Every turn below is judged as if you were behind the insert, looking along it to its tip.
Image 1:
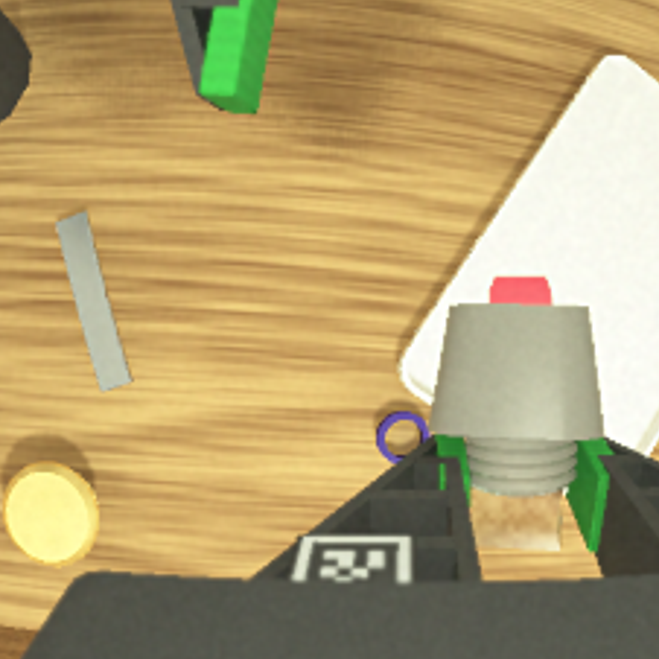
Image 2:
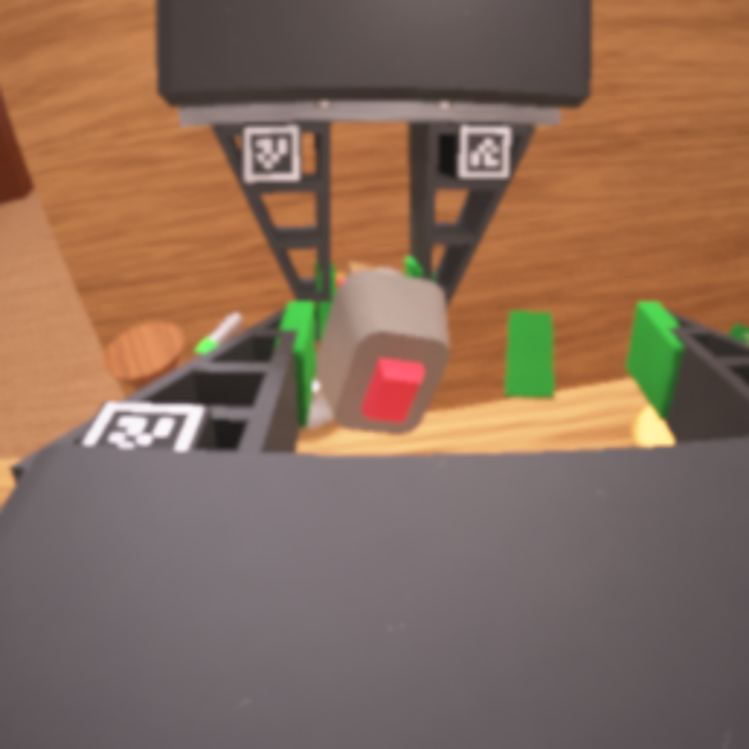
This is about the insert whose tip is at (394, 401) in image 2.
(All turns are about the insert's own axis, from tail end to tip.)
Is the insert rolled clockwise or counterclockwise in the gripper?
Counterclockwise
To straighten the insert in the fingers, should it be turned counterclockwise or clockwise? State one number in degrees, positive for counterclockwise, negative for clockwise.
-14
